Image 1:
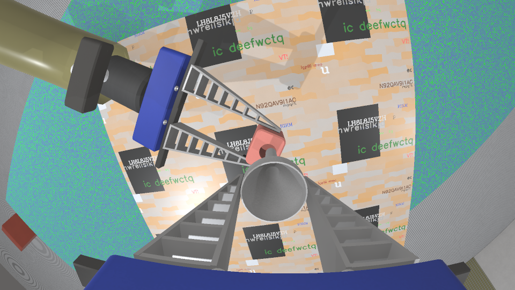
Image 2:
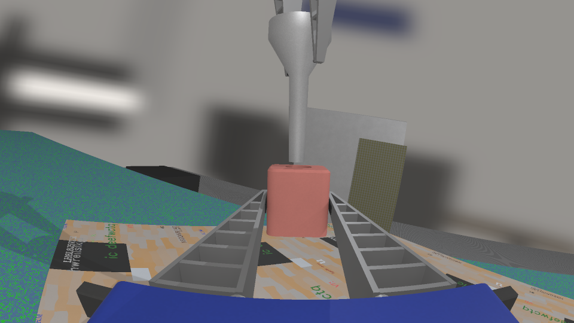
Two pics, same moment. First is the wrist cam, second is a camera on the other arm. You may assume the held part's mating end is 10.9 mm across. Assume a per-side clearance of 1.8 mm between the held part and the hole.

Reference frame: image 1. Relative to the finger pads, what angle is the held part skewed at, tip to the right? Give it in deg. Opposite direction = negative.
0
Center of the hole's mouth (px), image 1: (267, 152)
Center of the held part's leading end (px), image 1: (270, 153)
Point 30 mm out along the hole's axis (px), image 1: (268, 163)
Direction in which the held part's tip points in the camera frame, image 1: [0.03, -0.24, 0.97]
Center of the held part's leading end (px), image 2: (296, 161)
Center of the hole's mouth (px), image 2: (298, 166)
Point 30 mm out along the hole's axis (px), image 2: (300, 111)
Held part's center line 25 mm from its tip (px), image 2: (297, 116)
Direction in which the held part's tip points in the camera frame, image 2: [-0.03, 1.00, 0.09]
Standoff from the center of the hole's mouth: 2.4 mm
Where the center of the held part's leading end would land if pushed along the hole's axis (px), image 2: (296, 166)
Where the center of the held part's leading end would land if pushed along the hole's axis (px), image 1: (270, 152)
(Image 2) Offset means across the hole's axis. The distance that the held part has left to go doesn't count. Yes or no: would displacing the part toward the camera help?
Yes
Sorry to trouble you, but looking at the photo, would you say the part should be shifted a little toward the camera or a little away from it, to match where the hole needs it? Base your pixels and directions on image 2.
toward
